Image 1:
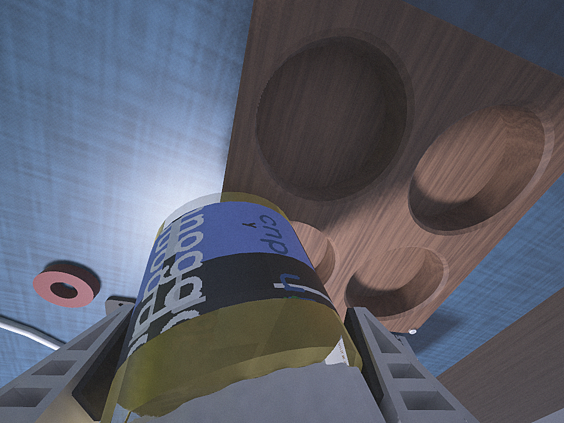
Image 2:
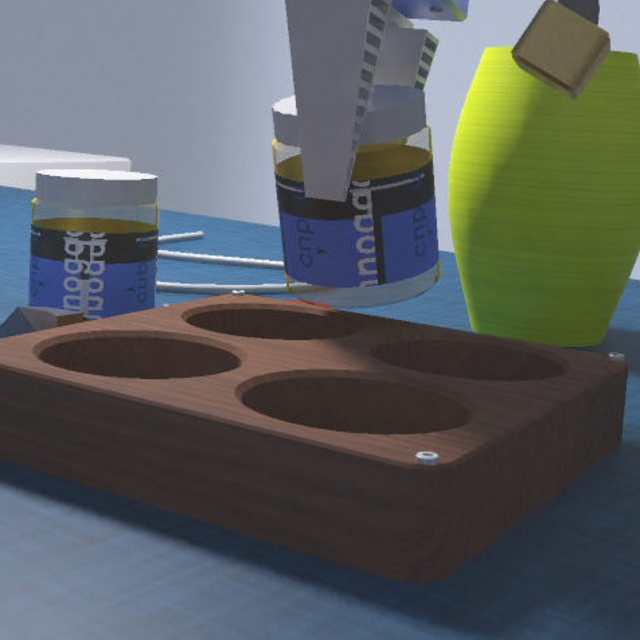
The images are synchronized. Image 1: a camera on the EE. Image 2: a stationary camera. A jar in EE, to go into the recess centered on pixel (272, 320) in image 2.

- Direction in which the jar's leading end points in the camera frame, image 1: [-0.28, -0.55, 0.79]
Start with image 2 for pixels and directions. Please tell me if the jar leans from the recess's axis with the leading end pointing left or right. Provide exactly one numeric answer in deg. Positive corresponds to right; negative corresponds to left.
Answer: 8
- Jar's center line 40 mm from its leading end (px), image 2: (354, 185)
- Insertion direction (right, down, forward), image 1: [-0.08, -0.48, 0.87]
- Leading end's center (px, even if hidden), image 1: (229, 247)
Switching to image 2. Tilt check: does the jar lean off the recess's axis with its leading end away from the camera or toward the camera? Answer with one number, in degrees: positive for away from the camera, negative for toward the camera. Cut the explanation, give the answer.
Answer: 10
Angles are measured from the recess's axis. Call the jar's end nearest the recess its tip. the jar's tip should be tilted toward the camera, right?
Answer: yes
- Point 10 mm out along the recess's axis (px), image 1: (282, 282)
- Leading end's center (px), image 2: (362, 283)
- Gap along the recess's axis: 13.8 mm
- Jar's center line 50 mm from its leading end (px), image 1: (244, 370)
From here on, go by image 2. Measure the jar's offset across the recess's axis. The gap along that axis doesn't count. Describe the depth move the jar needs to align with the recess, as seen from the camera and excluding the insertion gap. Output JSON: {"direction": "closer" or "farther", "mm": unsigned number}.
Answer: {"direction": "closer", "mm": 17.5}
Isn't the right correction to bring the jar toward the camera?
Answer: Yes
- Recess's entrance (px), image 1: (281, 269)
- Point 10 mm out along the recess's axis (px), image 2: (273, 294)
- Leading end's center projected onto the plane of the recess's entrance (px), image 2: (360, 317)
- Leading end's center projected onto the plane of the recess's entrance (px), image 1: (233, 230)
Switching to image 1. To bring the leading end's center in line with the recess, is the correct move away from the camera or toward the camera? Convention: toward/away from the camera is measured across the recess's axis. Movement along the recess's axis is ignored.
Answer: Away
